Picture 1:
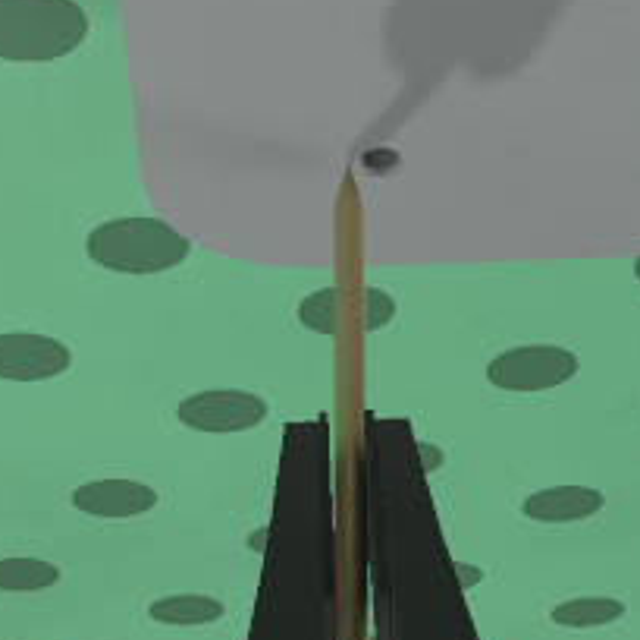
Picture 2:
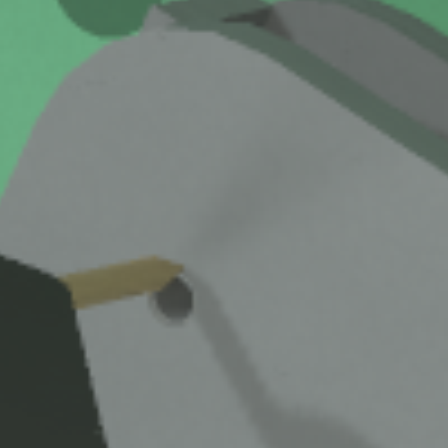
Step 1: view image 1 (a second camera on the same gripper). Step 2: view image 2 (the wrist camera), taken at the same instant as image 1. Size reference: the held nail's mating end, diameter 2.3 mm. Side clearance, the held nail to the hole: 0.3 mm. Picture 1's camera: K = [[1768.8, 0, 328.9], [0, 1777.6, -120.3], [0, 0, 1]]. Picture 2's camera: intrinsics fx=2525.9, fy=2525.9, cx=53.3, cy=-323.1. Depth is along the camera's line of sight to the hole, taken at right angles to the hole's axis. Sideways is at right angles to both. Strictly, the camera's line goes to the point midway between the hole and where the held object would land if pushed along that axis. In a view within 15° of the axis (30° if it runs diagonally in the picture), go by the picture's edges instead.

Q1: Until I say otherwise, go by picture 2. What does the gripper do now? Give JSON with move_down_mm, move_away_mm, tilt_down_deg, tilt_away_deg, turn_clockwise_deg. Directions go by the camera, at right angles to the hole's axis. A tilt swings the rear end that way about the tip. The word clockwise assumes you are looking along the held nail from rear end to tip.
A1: {"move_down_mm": 1.7, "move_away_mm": 1.8, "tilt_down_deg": 5, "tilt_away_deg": 0, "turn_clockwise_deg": 0}

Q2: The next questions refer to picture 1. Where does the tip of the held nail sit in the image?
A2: (348, 167)

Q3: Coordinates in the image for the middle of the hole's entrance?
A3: (380, 162)

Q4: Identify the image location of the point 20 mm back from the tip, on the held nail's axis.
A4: (350, 421)

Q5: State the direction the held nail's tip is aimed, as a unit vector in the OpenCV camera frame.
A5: [0.00, -0.77, 0.64]

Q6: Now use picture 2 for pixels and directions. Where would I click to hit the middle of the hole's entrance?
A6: (171, 299)

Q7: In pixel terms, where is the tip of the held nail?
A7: (181, 267)

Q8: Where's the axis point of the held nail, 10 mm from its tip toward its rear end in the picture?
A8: (99, 286)

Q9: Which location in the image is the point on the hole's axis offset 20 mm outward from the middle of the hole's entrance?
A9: (8, 368)

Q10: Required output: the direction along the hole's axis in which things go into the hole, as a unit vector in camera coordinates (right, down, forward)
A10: [0.53, 0.00, 0.85]

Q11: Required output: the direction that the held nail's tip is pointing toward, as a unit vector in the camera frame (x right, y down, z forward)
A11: [0.56, 0.07, 0.82]

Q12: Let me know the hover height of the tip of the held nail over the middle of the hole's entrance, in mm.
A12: 0.2

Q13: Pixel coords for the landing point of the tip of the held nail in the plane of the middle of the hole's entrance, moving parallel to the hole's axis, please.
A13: (182, 266)

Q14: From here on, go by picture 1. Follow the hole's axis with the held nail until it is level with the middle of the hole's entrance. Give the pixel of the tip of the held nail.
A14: (348, 165)
